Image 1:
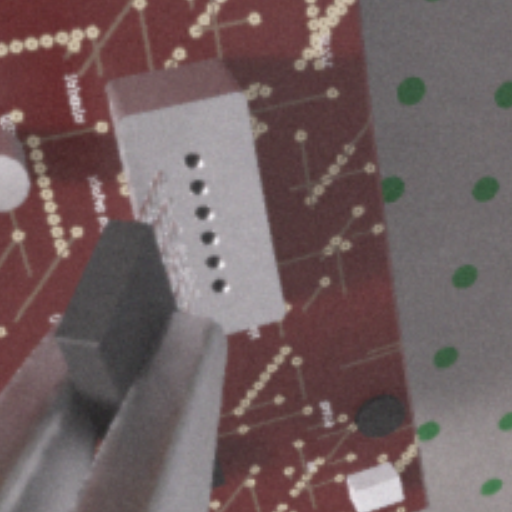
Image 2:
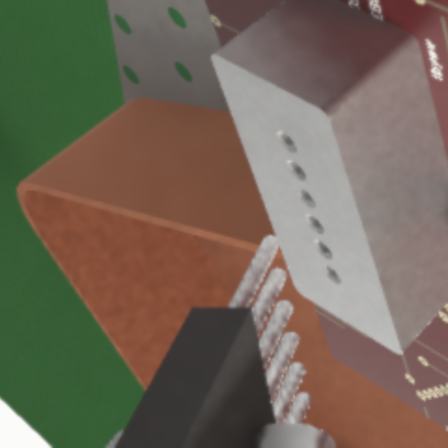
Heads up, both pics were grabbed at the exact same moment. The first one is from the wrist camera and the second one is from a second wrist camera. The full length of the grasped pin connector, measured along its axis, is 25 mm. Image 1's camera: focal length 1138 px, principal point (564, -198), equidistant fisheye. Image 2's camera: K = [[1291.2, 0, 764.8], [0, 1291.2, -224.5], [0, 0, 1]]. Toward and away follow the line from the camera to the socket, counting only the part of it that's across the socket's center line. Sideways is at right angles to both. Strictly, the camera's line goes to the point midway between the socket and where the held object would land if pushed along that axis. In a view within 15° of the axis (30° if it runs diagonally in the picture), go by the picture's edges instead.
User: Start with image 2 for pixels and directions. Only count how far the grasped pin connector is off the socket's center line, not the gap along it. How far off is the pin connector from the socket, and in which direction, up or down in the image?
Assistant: 5.7 mm down

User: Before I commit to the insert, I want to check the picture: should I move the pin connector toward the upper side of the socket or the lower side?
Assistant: Move it toward the upper side in the picture.

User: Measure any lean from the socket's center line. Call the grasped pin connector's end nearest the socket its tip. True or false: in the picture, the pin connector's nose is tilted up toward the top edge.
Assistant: True

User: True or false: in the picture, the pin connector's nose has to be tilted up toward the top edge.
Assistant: False

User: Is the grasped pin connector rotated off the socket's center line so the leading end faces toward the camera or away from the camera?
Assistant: away

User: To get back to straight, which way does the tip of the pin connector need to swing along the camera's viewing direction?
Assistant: Toward the camera
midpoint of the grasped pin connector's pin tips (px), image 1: (179, 237)
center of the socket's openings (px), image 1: (206, 226)
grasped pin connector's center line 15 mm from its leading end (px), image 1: (139, 340)
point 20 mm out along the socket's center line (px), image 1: (253, 324)
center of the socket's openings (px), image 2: (310, 211)
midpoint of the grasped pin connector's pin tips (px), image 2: (288, 322)
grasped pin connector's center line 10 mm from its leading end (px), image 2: (242, 421)
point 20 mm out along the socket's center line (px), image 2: (112, 393)
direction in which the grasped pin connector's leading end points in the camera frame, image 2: [0.01, -0.38, 0.92]
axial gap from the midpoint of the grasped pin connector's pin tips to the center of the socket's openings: 7.3 mm
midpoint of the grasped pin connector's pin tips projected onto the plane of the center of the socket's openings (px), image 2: (351, 259)
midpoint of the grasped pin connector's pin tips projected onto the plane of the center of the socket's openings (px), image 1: (166, 204)

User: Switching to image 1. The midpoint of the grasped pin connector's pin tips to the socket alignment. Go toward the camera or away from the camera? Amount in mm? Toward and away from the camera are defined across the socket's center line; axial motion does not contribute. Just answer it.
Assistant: 4.7 mm away
